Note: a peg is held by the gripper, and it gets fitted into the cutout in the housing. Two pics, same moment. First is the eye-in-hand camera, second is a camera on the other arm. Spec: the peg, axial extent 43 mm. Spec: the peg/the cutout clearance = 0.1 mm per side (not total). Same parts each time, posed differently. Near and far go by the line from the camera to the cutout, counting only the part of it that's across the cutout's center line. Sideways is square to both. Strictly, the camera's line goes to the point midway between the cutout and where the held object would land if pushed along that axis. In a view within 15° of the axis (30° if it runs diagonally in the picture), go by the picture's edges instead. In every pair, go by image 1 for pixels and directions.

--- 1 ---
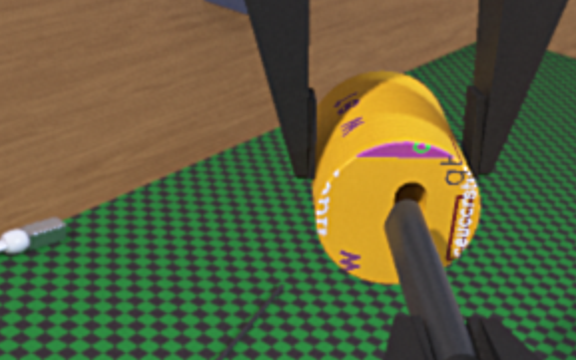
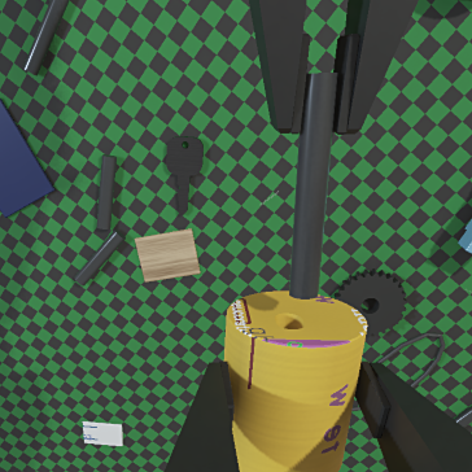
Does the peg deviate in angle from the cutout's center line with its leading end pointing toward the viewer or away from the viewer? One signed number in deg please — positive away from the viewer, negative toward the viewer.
-2

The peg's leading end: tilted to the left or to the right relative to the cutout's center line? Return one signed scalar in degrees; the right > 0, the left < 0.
-1

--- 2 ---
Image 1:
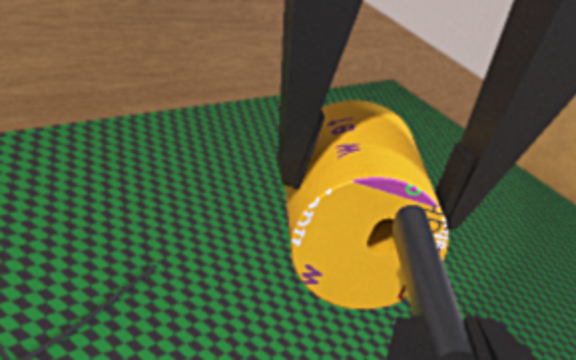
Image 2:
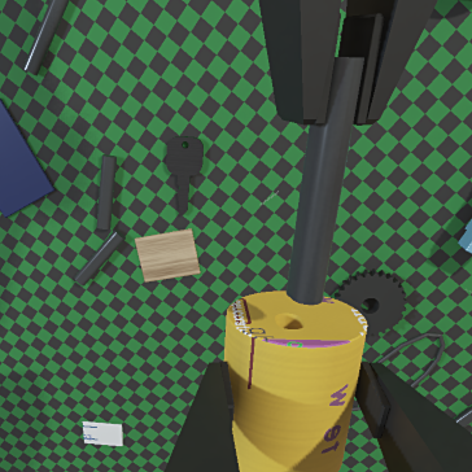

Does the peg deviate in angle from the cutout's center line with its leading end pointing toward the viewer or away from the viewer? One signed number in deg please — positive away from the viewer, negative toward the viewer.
1

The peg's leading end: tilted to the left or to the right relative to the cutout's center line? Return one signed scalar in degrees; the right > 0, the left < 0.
1

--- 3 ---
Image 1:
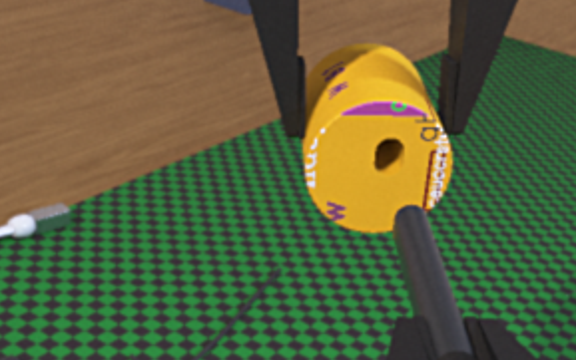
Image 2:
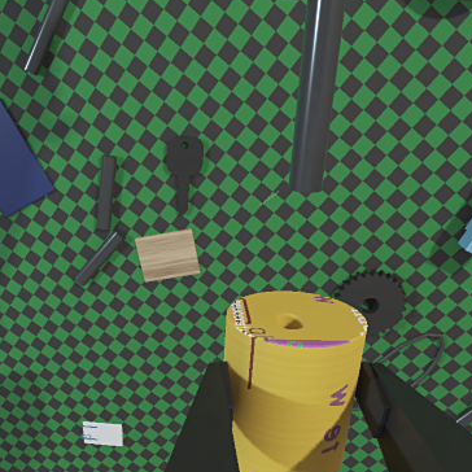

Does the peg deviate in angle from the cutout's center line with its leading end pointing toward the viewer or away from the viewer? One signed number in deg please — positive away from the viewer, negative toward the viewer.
0

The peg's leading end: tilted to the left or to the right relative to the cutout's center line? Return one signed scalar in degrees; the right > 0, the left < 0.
0

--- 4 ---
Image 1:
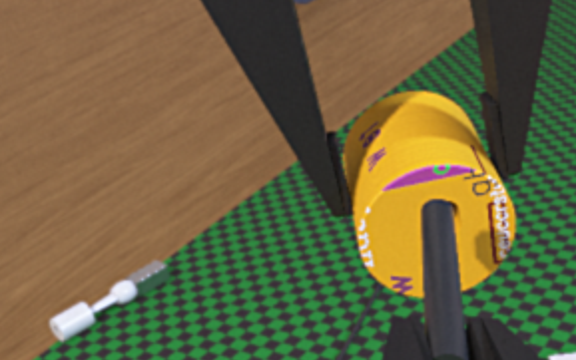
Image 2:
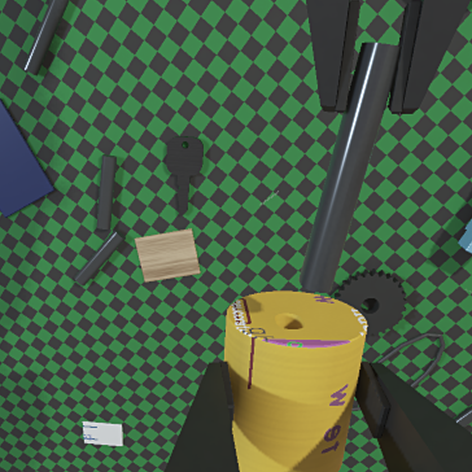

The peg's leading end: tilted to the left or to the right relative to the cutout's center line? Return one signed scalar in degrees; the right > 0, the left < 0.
8
